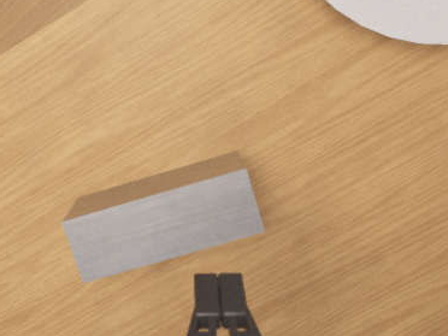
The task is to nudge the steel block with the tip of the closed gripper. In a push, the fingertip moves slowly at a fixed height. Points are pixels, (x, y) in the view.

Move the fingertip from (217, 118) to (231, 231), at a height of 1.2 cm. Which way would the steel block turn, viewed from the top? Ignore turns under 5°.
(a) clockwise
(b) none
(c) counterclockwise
a
